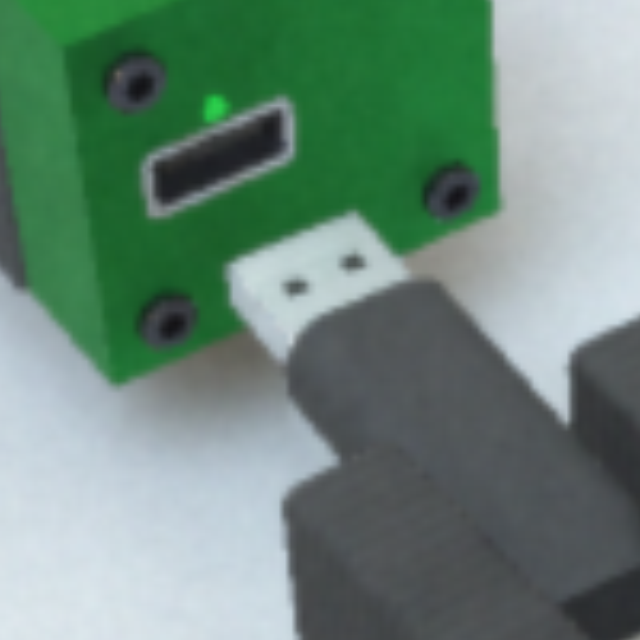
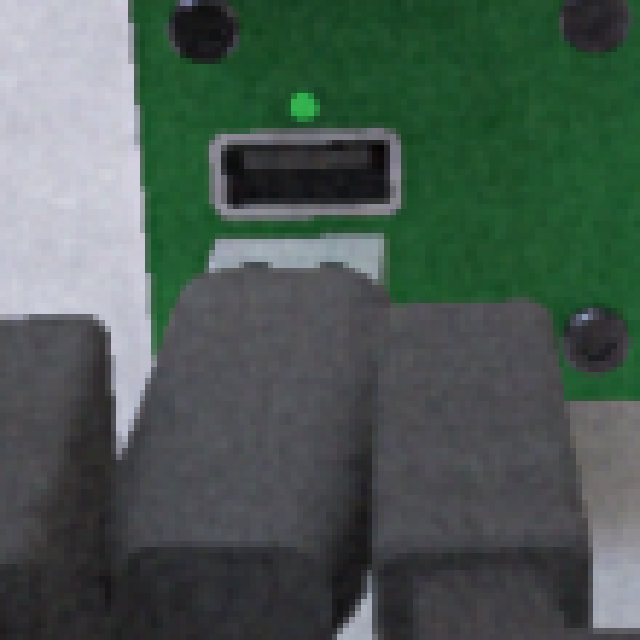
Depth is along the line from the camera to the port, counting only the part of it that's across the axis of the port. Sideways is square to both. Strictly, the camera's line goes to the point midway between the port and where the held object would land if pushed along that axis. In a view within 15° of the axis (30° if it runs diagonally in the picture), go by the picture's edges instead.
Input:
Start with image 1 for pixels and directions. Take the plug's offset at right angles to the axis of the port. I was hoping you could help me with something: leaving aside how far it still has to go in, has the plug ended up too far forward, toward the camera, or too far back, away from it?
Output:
back
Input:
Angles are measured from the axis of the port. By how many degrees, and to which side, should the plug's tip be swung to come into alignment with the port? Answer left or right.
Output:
3 degrees, left
